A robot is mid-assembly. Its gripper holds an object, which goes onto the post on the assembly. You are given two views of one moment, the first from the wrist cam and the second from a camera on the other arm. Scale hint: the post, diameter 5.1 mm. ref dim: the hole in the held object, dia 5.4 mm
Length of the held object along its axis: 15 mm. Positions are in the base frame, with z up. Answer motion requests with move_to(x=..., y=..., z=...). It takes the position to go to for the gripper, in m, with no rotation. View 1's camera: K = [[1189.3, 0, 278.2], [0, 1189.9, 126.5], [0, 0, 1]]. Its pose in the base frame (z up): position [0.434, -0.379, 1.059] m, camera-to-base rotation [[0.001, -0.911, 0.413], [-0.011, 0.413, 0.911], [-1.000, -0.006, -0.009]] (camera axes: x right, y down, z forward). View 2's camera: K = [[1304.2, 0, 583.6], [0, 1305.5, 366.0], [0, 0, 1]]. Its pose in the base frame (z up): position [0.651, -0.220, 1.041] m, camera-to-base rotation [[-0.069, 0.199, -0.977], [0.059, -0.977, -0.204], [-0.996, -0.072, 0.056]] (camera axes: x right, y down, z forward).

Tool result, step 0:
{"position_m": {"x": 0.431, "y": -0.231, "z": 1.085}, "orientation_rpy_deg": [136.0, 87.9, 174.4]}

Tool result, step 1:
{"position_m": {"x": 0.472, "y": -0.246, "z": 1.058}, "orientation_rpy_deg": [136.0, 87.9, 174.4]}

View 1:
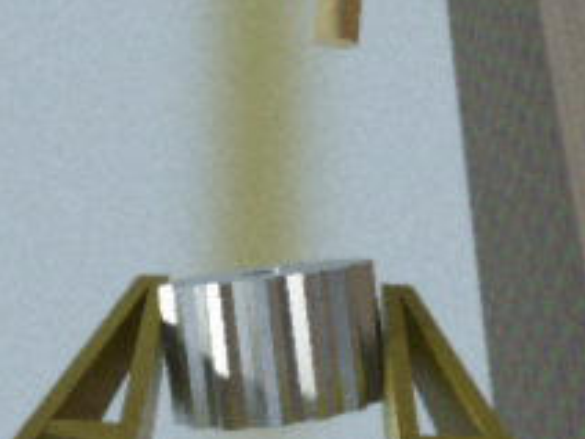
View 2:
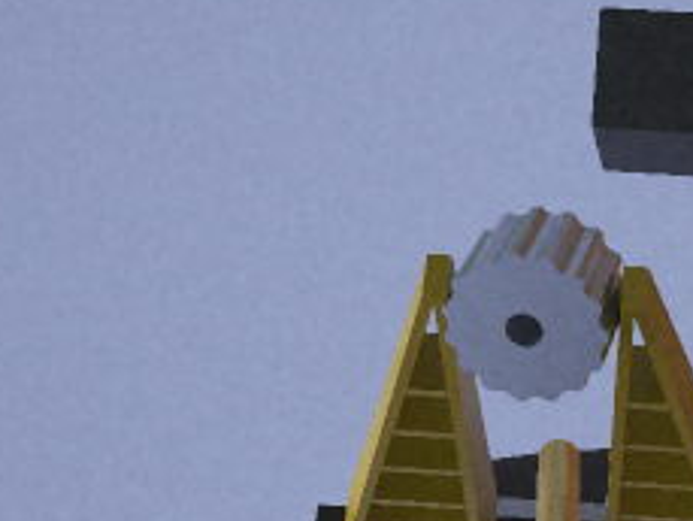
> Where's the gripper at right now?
{"x": 0.472, "y": -0.246, "z": 1.058}
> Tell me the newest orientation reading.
[136.0, 87.9, 174.4]
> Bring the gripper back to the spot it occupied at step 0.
move_to(x=0.431, y=-0.231, z=1.085)
